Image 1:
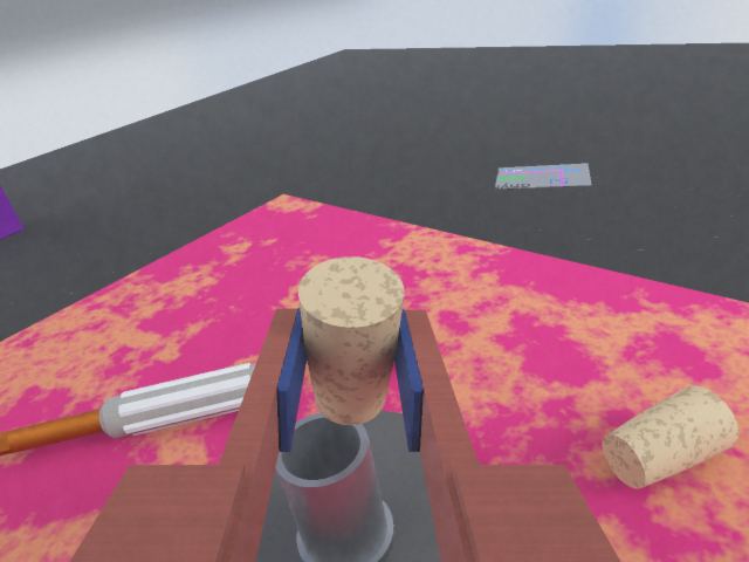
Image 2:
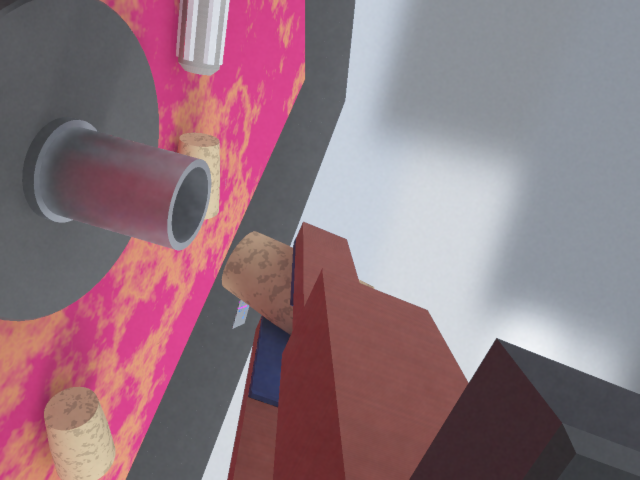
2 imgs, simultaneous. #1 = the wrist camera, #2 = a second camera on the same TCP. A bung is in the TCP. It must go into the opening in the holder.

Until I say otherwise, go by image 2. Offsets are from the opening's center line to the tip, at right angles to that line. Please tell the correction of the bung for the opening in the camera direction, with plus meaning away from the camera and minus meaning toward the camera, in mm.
-3.0 mm

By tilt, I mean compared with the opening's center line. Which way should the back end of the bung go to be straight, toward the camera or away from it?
Away from the camera, by 6.2°.

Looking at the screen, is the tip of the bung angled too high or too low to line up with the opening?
Too high

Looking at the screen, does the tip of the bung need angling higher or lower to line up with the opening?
Lower

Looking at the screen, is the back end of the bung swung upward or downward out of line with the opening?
downward

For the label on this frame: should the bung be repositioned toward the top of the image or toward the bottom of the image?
Top

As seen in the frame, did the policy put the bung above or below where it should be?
Below

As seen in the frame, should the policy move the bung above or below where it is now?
Above
